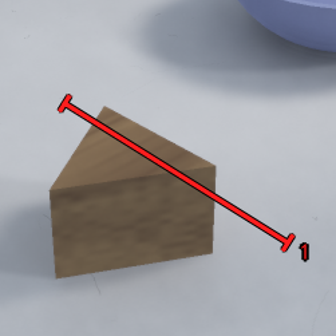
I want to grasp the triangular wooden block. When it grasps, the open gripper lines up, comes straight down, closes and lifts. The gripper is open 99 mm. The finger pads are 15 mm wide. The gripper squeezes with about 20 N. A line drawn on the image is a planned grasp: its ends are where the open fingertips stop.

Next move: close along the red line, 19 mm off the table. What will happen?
It's held firmly, and lifts cleanly.
